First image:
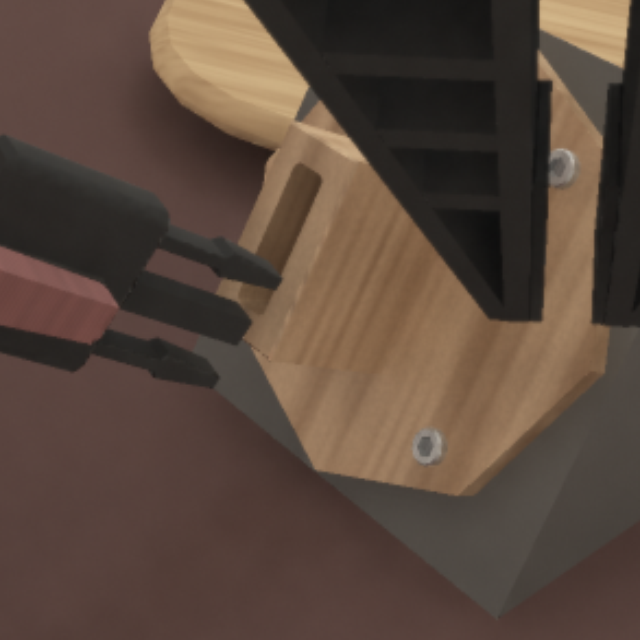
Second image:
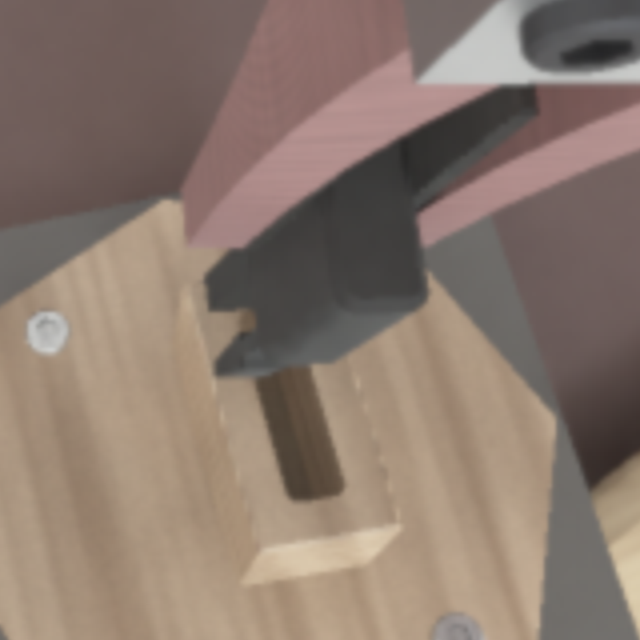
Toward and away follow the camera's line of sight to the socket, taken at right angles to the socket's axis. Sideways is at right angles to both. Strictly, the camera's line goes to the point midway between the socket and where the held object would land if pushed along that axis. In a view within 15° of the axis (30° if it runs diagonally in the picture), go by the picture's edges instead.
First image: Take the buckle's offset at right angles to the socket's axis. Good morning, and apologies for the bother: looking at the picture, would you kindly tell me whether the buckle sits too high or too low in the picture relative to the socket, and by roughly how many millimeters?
Too low, by 12.4 mm
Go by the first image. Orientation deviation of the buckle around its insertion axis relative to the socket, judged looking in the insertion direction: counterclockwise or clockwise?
clockwise
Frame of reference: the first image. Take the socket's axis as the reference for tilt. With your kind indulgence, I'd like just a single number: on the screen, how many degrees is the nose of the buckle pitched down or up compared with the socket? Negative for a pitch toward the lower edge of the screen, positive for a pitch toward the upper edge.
-8°
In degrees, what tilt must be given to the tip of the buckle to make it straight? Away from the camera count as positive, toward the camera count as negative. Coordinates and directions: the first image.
+7°
